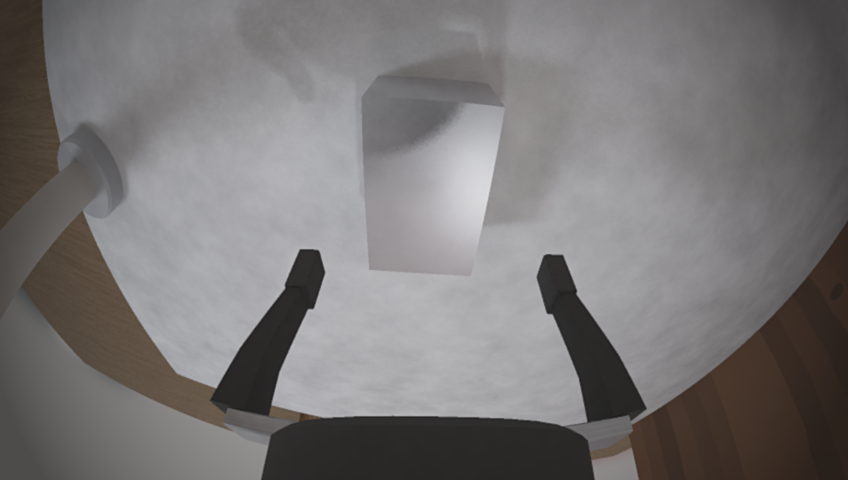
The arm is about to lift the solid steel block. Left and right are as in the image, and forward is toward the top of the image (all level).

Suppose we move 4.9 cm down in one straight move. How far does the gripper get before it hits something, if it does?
All the way

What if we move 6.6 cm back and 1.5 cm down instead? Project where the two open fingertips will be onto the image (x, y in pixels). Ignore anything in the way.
(353, 324) and (506, 327)

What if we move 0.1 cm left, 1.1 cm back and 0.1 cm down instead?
(326, 277) and (530, 282)

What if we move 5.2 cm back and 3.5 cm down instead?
(355, 283) and (505, 287)

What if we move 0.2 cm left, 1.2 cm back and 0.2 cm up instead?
(322, 284) and (528, 288)

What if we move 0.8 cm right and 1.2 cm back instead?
(345, 281) and (549, 284)

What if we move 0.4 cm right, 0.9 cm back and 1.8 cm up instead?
(326, 308) and (552, 312)

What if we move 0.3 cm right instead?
(328, 261) and (545, 265)
